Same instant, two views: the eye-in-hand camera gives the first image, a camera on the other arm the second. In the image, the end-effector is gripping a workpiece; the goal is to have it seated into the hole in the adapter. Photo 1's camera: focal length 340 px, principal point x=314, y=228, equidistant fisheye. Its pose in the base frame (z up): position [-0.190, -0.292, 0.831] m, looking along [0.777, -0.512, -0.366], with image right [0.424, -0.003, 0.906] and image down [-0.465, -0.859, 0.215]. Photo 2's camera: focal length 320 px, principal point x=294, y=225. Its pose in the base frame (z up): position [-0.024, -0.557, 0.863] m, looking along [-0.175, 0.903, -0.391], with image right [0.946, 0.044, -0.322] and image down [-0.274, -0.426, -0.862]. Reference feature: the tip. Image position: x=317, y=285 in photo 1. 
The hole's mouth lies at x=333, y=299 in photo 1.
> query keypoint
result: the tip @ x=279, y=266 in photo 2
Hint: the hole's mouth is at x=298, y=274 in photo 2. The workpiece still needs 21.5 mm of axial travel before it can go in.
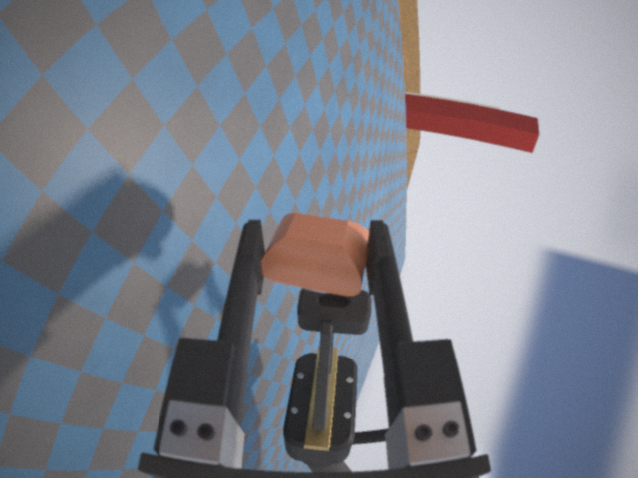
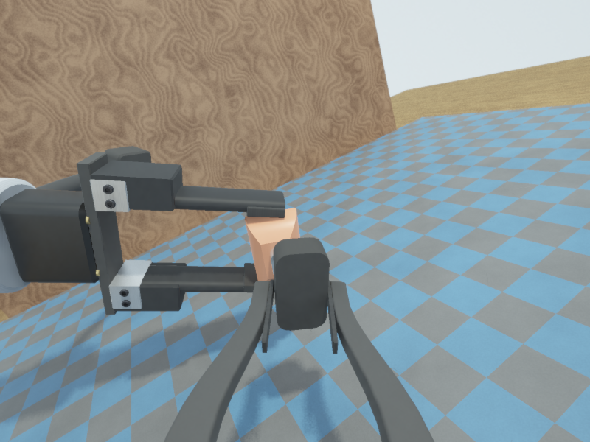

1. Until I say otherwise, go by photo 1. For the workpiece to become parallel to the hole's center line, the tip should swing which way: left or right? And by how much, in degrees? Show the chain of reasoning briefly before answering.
Tip at x=317, y=285
30 mm back along its center line: x=317, y=242
If it were straight, that would be at x=317, y=242
The difference has a component of 0.1 px right
At about 2.23 px/mm, that's 0.1 / 2.23 = 0.0 mm
Its tail end leans asin(0.0 / 30) = 0° that way
Final answer: 0°
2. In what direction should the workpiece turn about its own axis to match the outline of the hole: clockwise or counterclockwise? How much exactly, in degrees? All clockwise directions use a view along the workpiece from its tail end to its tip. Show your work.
Across its tip, its midline runs from x=301, y=282 to x=332, y=288
Matched to the hole, that would run from x=301, y=283 to x=333, y=286
So it's rolled about 7° clockwise
Final answer: 7° counterclockwise
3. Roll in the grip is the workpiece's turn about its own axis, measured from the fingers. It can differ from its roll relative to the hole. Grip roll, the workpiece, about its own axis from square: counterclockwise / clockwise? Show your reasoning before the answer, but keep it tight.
Across its tip, its midline runs from x=301, y=282 to x=332, y=288
Square in the fingers, that would run from x=300, y=285 to x=333, y=285
So it's rolled about 13° clockwise
Final answer: clockwise
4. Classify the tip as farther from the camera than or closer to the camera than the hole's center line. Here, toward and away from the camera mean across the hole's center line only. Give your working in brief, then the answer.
Photo 1: tip at x=317, y=285, hole at x=333, y=299
Photo 2: tip at x=279, y=266, hole at x=298, y=274
Let g be the gap along the axis, d the offset away from photo 1's camera, and s the offset to the right in photo 1
s ≈ -9.1 mm
In photo 1 it looks 6.9 mm out along the axis: 0.61 g + 0.79 d + 0.03 s = 6.9
In photo 2 it looks 7.0 mm out along the axis: 0.59 g - 0.21 d + 0.78 s = 7.0
Solving: g = 21.3 mm, d = -7.4 mm
Final answer: closer
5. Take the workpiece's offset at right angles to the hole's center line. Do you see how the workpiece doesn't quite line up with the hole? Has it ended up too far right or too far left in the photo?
It's ended up too far left.
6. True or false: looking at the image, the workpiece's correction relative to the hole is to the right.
True
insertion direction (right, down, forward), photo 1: [0.00, 0.76, 0.65]
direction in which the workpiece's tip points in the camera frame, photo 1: [0.00, 0.76, 0.65]
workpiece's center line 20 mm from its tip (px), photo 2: x=276, y=248
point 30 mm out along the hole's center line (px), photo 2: x=291, y=244
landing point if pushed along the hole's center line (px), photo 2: x=282, y=290
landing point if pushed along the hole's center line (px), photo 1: x=316, y=309
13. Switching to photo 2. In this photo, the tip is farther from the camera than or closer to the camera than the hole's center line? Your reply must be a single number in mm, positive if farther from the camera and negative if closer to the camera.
7.4
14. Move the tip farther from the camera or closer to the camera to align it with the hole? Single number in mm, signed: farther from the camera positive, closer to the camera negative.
-7.4
